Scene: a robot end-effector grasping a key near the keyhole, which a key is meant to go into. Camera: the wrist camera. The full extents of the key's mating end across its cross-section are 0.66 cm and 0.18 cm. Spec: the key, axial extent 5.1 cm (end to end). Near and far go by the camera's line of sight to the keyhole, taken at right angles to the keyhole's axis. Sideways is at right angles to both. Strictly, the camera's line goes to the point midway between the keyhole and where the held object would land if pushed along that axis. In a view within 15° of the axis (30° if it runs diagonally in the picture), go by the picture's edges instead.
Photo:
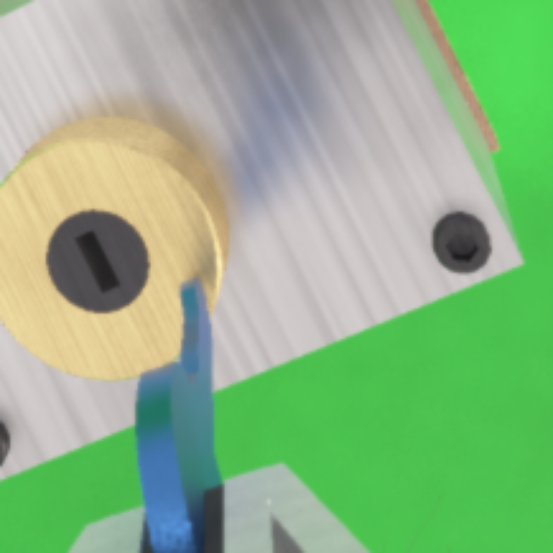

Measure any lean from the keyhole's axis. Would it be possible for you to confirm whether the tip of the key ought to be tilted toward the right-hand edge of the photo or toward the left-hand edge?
It ought to be tilted toward the right-hand edge.
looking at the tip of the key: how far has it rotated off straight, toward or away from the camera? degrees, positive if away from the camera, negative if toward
+7°
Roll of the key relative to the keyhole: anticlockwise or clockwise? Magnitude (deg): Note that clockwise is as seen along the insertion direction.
10° clockwise
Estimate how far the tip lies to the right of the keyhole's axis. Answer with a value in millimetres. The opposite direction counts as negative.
11.8
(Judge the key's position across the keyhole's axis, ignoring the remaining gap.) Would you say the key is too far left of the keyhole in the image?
No
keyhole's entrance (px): [97, 261]
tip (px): [195, 291]
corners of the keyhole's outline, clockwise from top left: [74, 237], [93, 229], [120, 285], [102, 293]
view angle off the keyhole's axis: 29°
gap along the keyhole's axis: 1.7 mm
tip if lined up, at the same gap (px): [94, 268]
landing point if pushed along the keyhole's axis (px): [198, 284]
